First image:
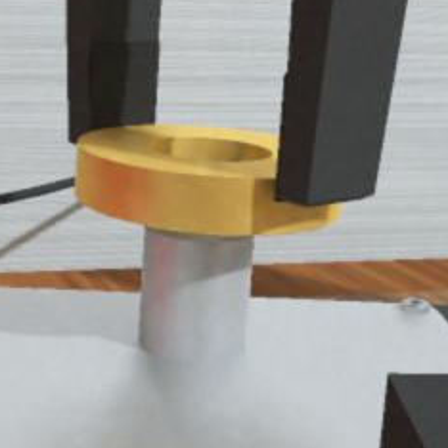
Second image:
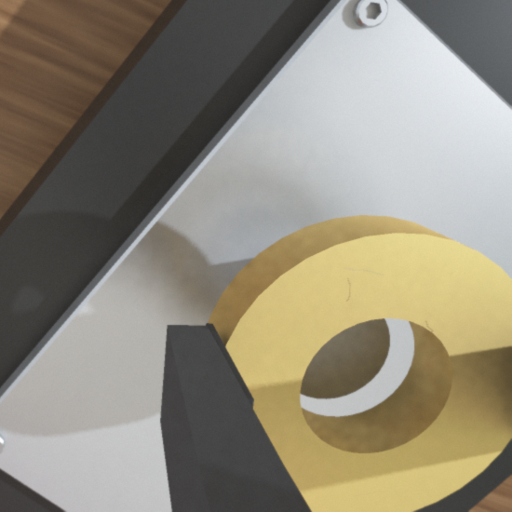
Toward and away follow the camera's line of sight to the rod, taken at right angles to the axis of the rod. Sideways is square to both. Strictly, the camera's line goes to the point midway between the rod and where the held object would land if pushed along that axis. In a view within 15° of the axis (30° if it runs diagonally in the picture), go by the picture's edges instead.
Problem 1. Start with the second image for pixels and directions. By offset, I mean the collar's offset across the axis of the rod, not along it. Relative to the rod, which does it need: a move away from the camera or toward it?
away
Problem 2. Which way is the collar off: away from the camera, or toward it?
toward
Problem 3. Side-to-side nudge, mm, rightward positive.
-1 mm
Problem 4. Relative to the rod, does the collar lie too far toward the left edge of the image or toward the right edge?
It lies too far toward the right edge.
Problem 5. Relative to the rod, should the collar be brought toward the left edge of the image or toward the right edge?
It should be brought toward the left edge.
